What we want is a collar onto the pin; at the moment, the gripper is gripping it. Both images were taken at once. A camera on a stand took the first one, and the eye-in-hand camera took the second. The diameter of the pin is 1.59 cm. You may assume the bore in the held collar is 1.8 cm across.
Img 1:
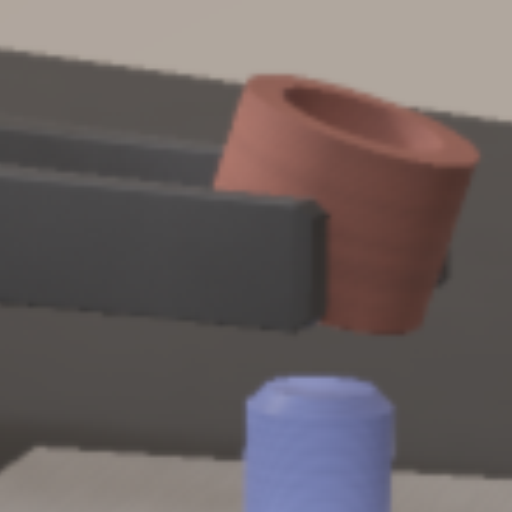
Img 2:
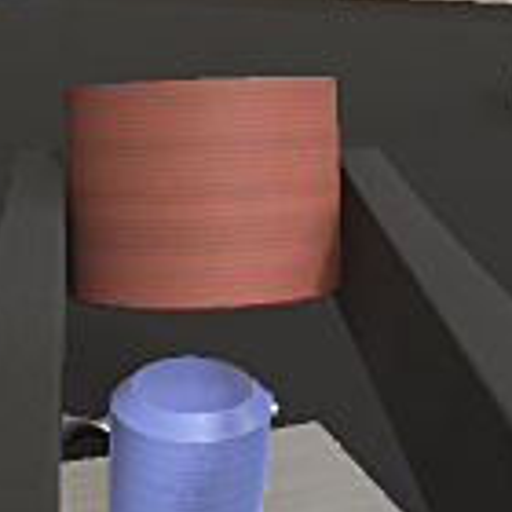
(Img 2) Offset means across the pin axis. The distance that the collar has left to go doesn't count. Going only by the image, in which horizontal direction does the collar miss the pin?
Rightward
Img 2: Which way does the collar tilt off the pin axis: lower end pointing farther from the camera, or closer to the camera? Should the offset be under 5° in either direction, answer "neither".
closer
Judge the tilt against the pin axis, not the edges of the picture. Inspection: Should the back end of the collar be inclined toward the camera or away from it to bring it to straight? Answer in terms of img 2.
The back end should be inclined 16.9° toward the camera.
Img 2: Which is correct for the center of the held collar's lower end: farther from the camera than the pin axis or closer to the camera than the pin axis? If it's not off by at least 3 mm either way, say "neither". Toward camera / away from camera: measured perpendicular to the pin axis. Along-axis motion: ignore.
neither
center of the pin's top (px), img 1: [320, 387]
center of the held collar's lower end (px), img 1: [308, 287]
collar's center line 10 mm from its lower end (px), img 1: [336, 201]
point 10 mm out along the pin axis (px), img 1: [322, 295]
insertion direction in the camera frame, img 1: [-0.03, 0.97, 0.25]
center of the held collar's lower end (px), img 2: [204, 291]
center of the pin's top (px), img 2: [192, 384]
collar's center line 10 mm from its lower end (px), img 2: [201, 185]
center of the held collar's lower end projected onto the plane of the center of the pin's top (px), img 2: [199, 391]
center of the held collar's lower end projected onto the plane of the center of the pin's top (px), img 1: [305, 386]
